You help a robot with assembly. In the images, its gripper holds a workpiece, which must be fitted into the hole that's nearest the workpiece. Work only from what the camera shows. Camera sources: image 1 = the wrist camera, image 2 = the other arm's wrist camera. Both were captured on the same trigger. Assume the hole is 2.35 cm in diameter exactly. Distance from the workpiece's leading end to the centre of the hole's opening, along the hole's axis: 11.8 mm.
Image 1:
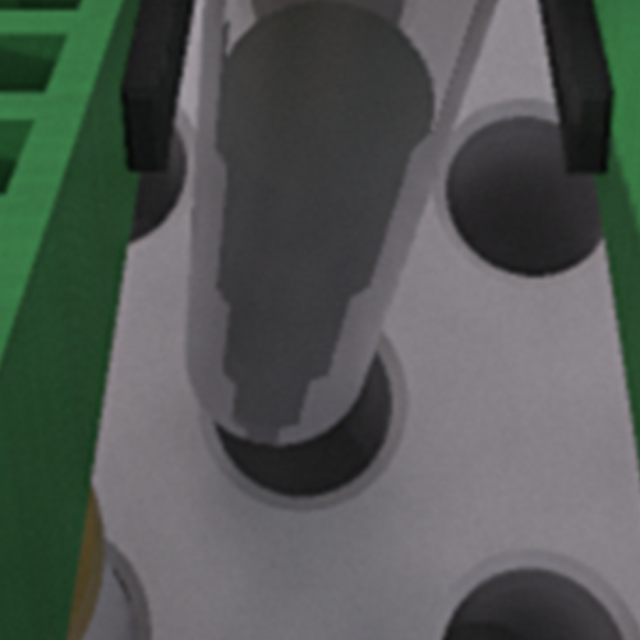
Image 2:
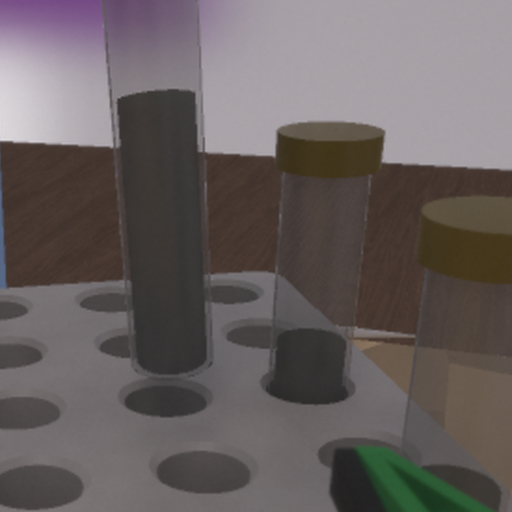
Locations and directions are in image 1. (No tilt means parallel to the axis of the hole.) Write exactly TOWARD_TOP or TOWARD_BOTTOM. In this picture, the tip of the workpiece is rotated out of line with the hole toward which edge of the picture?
TOWARD_BOTTOM

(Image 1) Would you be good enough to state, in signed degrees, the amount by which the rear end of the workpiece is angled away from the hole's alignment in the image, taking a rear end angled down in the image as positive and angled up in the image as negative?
-3°

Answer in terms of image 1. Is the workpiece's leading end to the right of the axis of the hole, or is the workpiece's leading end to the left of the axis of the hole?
Left

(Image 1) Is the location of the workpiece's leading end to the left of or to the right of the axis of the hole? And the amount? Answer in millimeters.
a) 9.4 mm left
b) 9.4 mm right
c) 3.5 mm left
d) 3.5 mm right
c

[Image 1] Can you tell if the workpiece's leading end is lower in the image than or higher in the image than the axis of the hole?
Higher

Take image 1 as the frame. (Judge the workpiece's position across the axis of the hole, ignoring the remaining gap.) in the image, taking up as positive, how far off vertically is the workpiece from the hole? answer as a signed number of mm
+2.9 mm

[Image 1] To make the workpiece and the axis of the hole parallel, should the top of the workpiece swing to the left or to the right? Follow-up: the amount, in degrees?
Left, 3°

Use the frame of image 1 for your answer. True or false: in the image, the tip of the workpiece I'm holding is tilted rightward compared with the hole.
False

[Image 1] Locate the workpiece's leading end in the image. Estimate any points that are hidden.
(276, 351)

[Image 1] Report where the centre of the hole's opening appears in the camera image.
(302, 398)

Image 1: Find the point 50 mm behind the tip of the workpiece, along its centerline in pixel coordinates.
(307, 195)

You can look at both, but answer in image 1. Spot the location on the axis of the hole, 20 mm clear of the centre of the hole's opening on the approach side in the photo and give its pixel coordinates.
(305, 358)

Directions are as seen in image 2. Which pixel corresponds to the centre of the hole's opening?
(165, 396)

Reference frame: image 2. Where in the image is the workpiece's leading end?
(172, 364)

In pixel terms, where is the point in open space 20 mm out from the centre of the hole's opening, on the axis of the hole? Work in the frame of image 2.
(166, 331)

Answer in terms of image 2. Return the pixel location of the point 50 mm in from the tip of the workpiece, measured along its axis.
(161, 187)

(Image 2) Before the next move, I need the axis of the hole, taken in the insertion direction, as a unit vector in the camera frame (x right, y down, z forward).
[0.03, 0.90, 0.44]

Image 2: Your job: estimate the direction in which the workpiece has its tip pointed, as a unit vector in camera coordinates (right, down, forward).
[0.11, 0.89, 0.45]

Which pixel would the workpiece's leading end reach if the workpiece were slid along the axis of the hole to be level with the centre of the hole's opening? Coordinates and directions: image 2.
(171, 402)

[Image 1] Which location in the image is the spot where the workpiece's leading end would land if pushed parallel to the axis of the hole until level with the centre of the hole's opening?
(276, 375)

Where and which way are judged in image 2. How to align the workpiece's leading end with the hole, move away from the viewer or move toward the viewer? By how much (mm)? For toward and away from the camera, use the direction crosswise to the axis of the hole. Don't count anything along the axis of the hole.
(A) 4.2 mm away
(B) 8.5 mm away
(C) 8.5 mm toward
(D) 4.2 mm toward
A

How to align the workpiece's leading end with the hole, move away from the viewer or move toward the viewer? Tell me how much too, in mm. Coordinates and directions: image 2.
Away, 4.2 mm

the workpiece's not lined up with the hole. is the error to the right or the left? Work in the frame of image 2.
to the right

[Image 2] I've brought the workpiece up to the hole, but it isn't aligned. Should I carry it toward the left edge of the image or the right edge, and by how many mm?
The left edge, 1.7 mm
